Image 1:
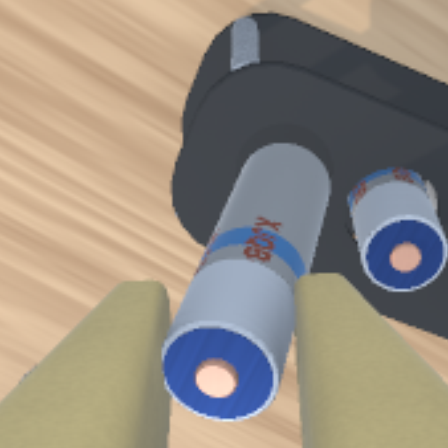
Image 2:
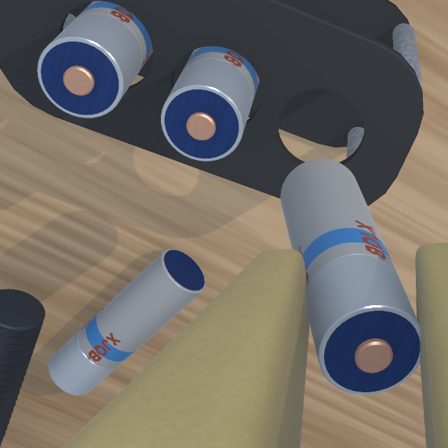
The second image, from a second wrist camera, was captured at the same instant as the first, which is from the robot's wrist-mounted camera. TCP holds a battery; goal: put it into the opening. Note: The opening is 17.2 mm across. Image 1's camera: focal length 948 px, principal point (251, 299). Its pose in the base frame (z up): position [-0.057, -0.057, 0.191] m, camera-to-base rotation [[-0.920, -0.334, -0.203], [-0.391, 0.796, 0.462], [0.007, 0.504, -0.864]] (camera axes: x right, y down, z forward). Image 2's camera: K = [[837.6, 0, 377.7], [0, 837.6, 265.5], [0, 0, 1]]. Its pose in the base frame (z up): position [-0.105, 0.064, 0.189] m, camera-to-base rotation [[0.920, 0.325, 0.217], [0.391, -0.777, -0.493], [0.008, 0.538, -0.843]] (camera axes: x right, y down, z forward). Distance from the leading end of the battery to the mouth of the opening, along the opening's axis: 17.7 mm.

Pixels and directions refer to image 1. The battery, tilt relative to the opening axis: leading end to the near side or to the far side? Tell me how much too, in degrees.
2 degrees to the near side

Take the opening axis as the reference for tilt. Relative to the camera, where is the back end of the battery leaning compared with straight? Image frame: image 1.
Away from the camera

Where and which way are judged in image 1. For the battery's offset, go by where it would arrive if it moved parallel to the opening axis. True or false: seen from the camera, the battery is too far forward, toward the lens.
True

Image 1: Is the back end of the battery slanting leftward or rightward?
It slants leftward.

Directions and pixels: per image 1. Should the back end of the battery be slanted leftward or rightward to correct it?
It should be slanted rightward.
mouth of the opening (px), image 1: (284, 169)
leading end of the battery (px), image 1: (285, 184)
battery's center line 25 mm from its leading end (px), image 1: (257, 264)
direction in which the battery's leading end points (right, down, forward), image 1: [0.18, -0.53, 0.82]
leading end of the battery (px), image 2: (319, 194)
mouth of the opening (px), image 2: (320, 130)
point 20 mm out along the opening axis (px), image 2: (315, 176)
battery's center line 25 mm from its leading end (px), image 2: (341, 260)
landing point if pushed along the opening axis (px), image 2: (324, 153)
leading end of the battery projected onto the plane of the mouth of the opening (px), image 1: (281, 143)

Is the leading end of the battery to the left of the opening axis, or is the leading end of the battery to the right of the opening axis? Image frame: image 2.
right

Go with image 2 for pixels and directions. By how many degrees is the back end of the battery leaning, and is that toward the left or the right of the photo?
10°, toward the right.
